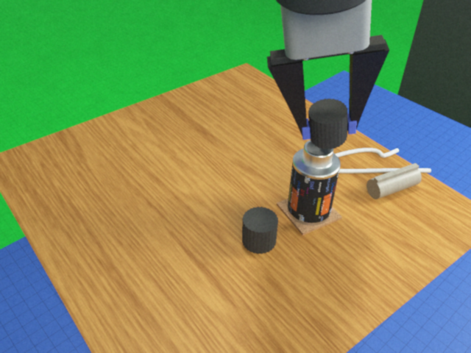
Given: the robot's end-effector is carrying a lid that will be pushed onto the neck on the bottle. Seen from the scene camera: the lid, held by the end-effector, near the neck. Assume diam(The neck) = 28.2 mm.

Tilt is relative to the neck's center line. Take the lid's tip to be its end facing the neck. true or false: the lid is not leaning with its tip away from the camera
false
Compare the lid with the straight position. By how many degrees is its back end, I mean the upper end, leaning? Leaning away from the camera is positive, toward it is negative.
-9°
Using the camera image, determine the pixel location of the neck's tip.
(318, 147)
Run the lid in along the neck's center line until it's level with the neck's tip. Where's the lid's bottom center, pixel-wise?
(326, 146)
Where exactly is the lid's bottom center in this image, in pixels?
(328, 136)
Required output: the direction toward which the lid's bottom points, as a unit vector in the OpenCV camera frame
[0.16, 0.66, 0.73]
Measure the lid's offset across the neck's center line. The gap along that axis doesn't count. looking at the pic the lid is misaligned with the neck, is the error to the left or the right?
to the right
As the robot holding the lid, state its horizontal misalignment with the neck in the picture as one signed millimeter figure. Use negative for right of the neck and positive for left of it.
-7 mm
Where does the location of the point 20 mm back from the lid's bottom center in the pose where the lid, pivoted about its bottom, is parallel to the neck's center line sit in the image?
(331, 118)
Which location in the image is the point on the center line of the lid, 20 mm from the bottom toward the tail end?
(328, 120)
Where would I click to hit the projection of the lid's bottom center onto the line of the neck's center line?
(320, 137)
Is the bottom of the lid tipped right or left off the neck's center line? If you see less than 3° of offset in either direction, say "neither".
Right
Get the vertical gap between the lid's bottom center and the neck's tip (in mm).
12
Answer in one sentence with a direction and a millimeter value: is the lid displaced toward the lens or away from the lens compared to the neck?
It is displaced 3 mm away from the lens.
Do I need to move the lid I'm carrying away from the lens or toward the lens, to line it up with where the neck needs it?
I need to move it toward the lens.
